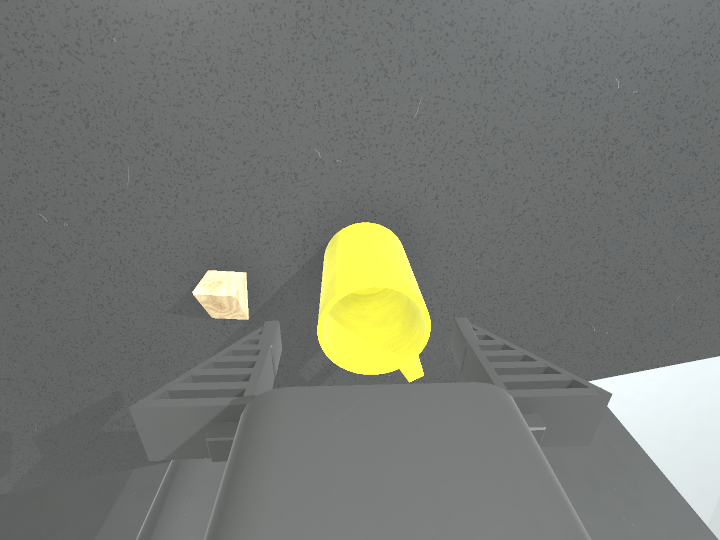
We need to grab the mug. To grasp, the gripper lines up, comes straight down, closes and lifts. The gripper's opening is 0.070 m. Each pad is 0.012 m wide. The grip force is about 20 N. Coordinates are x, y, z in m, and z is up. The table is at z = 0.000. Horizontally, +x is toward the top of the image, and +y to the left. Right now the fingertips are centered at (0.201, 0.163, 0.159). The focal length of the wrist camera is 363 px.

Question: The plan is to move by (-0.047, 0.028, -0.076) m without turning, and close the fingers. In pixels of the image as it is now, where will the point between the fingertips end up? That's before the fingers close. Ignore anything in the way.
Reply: (316, 322)

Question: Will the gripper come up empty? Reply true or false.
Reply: false
